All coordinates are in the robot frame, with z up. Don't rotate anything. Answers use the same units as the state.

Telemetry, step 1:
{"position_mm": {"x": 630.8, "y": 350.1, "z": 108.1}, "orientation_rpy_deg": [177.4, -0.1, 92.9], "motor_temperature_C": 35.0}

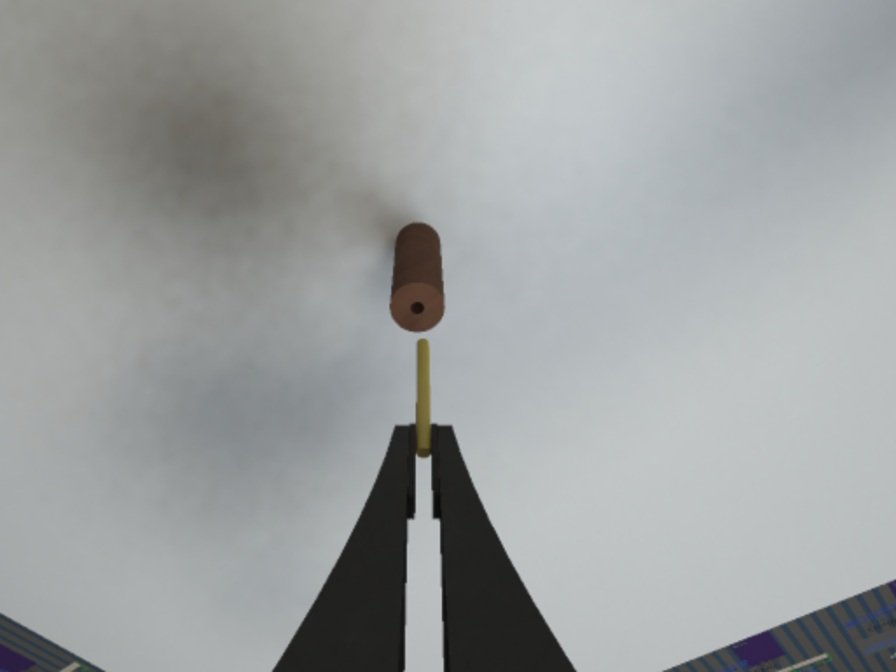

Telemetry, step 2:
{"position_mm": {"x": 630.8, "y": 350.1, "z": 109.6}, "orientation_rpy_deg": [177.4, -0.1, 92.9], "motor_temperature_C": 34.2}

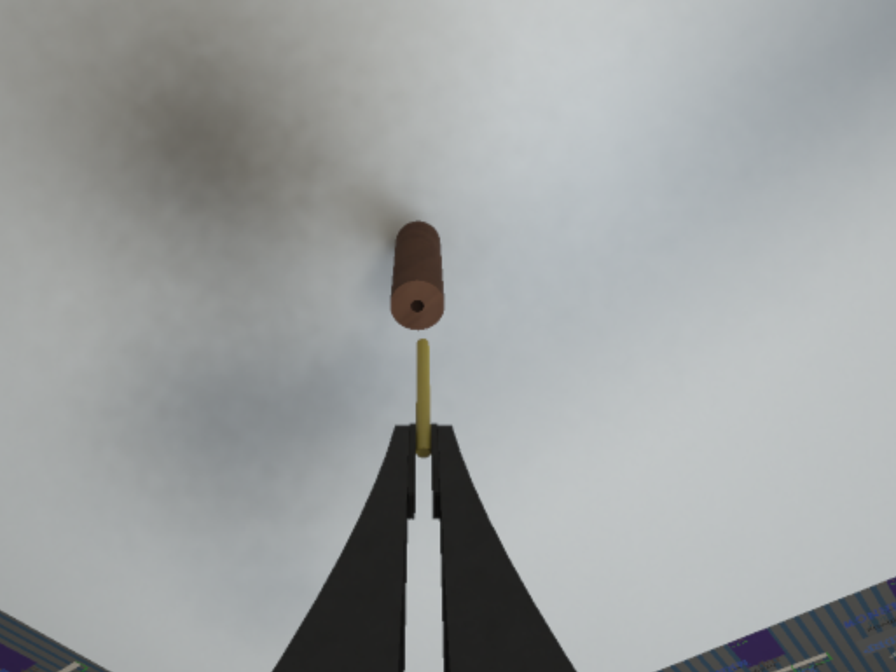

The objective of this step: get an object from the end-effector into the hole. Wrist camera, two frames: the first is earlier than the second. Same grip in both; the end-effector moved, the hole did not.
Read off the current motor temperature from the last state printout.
34.2 C
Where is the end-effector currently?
{"x": 630.8, "y": 350.1, "z": 109.6}
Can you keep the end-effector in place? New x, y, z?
{"x": 630.8, "y": 350.1, "z": 109.6}
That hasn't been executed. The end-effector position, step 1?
{"x": 630.8, "y": 350.1, "z": 108.1}
